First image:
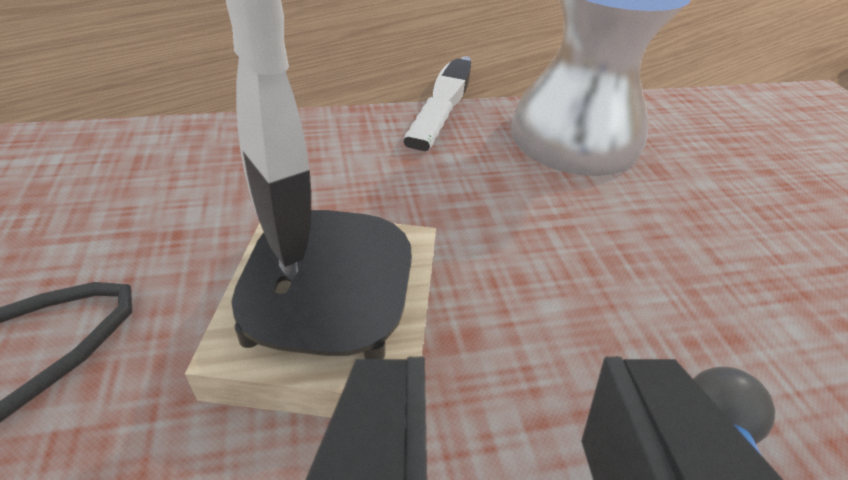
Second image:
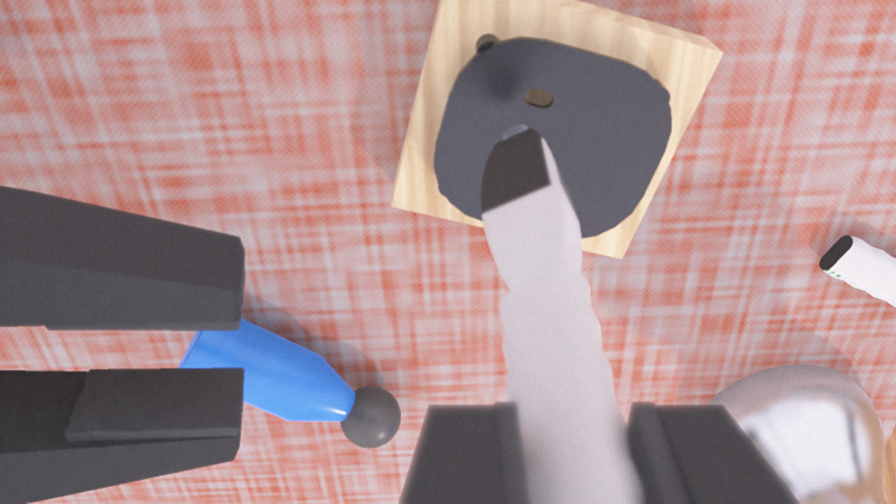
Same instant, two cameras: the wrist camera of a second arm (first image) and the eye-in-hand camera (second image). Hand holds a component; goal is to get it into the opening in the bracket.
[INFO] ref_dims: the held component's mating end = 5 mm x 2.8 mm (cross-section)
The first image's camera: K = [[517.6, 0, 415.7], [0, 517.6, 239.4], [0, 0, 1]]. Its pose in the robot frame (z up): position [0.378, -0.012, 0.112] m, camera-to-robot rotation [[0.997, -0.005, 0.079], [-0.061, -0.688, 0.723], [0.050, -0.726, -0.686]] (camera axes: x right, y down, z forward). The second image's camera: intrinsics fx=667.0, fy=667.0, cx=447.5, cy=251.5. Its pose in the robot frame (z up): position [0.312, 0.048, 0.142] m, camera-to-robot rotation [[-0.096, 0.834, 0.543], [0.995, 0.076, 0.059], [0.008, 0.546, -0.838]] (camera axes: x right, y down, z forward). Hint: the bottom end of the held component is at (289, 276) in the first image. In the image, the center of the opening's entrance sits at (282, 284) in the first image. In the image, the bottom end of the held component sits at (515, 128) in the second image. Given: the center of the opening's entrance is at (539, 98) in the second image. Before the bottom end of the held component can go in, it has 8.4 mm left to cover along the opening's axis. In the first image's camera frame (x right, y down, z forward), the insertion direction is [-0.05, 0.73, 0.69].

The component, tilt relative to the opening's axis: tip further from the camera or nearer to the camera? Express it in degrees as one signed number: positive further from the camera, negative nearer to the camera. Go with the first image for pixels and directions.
1
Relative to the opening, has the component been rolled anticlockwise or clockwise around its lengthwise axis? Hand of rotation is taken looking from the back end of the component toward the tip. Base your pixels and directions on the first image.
anticlockwise
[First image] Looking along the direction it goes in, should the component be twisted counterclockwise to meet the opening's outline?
No.
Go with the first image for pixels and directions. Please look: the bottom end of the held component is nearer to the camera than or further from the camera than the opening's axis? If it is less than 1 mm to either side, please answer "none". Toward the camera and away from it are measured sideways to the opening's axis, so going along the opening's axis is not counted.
nearer
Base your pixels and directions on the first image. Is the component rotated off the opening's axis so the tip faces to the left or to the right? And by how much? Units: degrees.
1° left
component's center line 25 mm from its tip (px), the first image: (277, 186)
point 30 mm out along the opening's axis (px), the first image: (263, 183)
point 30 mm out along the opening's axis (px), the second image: (562, 166)
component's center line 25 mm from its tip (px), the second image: (526, 196)
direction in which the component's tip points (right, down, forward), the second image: [0.01, -0.57, 0.82]
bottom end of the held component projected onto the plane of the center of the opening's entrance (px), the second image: (511, 111)
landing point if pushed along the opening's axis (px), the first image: (293, 300)
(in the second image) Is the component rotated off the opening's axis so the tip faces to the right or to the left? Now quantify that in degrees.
2° right
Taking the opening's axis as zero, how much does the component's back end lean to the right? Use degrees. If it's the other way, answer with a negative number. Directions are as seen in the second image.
-2
